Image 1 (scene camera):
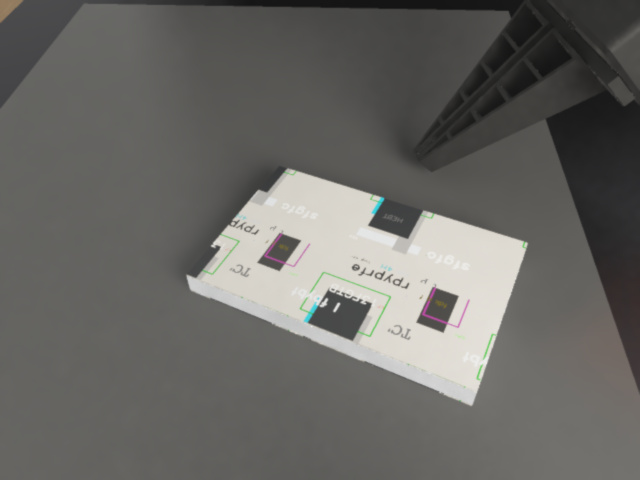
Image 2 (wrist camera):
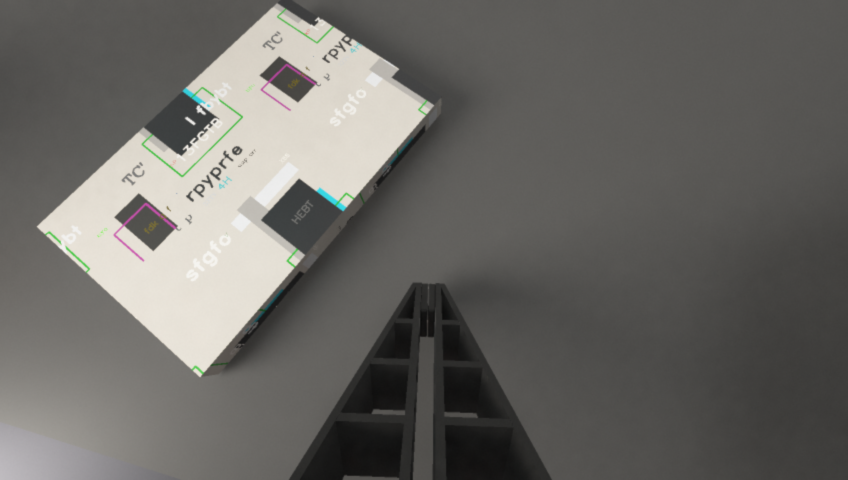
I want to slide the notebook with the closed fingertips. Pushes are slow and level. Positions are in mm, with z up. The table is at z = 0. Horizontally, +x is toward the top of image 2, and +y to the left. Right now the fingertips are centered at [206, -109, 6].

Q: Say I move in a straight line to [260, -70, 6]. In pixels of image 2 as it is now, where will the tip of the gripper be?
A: [329, 159]

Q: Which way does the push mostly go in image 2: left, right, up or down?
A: up

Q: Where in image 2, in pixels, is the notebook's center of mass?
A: [255, 165]

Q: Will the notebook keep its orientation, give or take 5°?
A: No

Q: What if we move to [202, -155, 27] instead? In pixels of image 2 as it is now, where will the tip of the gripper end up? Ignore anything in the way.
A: [582, 302]

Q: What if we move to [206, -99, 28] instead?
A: [394, 287]

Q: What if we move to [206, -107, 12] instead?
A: [422, 294]

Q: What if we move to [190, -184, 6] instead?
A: [645, 341]
